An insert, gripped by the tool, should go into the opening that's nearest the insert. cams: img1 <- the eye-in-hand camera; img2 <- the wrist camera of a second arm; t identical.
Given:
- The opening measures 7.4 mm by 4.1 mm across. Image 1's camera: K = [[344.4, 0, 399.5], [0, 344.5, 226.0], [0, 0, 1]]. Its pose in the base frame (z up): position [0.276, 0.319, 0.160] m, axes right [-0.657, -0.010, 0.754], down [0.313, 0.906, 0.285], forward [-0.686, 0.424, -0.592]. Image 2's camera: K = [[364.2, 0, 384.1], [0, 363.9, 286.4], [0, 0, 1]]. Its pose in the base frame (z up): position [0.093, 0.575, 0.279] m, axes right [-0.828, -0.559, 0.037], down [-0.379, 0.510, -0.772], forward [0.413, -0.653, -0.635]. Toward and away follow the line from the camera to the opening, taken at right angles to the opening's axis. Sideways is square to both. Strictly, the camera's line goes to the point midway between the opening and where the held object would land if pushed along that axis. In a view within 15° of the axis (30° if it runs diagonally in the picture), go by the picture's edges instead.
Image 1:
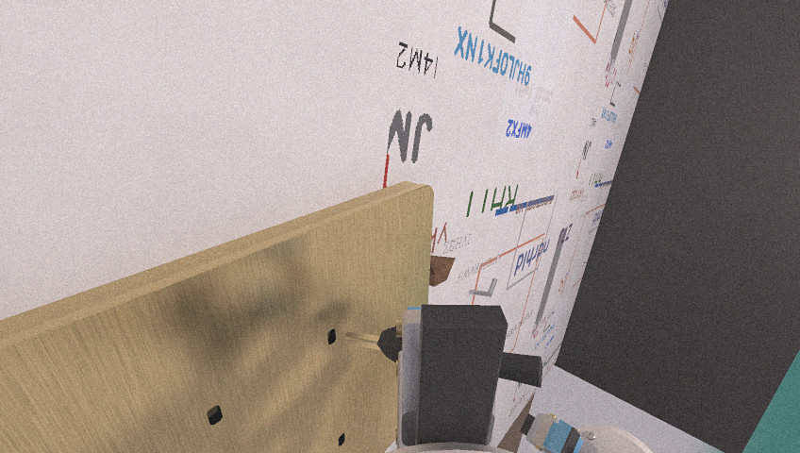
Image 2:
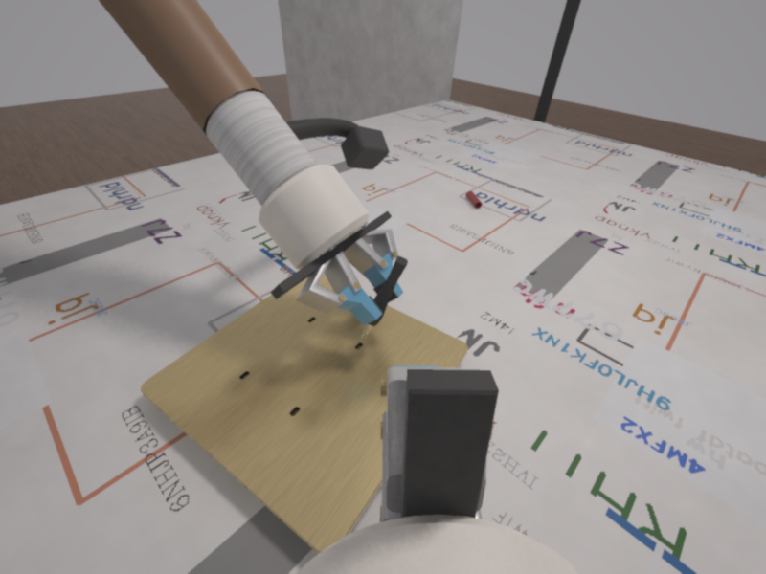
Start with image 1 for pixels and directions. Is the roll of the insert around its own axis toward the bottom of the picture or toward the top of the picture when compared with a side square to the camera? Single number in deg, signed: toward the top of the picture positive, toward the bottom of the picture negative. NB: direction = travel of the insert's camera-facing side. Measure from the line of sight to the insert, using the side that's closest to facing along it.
24

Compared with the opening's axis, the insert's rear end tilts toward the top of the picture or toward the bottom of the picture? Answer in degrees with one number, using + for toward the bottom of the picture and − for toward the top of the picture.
-19

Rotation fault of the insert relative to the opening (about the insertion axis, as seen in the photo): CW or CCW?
CCW

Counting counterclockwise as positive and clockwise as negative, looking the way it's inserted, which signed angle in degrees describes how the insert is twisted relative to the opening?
24°

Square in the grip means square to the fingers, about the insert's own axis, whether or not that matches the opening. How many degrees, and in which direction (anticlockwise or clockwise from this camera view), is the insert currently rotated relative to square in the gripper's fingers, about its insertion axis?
22°, anticlockwise

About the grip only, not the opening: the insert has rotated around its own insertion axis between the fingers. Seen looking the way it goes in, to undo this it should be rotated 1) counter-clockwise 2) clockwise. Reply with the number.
2
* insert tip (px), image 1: x=349, y=337
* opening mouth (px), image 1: x=331, y=336
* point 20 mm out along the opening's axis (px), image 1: x=363, y=360
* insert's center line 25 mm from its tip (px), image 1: x=402, y=347
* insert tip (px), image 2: x=363, y=336
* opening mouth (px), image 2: x=358, y=346
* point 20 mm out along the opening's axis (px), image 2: x=358, y=328
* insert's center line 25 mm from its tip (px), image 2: x=375, y=313
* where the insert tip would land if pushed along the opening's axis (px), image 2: x=363, y=344
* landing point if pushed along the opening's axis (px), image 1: x=334, y=327

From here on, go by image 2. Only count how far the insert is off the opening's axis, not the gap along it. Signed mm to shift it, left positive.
3.9 mm
